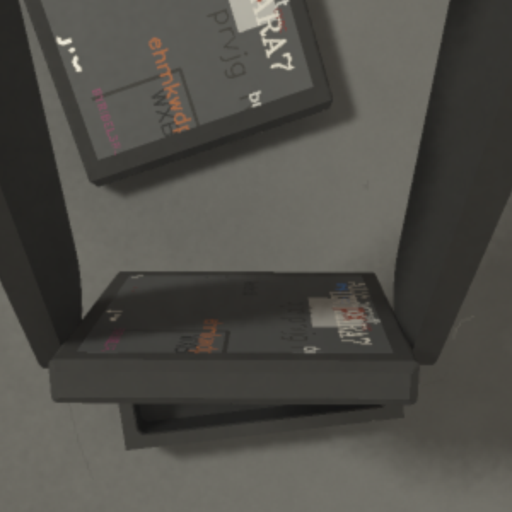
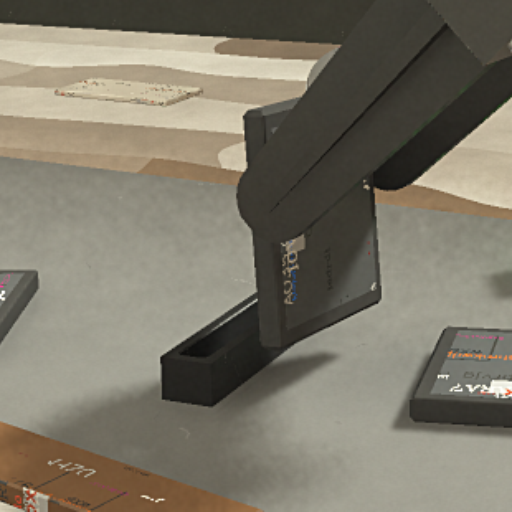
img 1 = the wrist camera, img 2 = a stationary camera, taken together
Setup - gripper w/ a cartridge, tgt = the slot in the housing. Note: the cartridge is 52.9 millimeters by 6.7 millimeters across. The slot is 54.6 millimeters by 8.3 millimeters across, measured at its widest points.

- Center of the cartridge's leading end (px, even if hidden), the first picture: (246, 286)
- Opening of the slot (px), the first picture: (261, 401)
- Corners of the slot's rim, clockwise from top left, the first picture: (132, 397), (385, 367), (388, 405), (138, 434)
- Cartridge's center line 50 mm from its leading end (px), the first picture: (236, 359)
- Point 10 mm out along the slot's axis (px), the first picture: (263, 414)
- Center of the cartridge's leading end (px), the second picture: (324, 325)
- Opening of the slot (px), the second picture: (240, 321)
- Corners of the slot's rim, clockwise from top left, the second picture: (177, 353), (271, 289), (297, 292), (205, 357)
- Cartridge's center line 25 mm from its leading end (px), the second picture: (317, 234)
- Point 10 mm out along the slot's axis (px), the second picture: (239, 287)
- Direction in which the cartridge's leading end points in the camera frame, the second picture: [0.07, 0.99, 0.10]
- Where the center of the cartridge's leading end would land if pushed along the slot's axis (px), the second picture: (324, 332)
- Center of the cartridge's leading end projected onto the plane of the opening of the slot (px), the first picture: (246, 285)
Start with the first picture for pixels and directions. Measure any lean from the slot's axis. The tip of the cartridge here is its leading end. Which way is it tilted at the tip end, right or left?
right
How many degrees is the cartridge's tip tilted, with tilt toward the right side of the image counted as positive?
3°
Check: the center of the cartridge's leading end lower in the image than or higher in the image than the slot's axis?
Higher
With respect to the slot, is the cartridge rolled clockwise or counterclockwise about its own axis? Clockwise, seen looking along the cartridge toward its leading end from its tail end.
Clockwise
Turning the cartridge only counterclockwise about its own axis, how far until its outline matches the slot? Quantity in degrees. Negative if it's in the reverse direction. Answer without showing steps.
6
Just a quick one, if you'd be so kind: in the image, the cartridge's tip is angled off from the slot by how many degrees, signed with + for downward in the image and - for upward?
-5°
